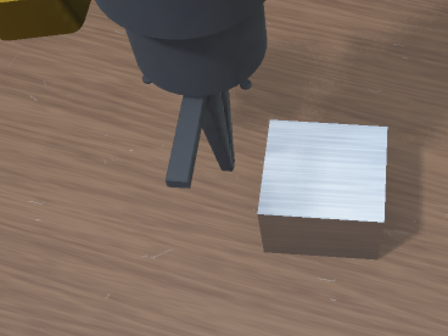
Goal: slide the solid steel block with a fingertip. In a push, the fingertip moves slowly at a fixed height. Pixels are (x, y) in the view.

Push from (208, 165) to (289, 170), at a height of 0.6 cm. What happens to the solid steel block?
It slides, and turns clockwise by about 10° (seen from above).
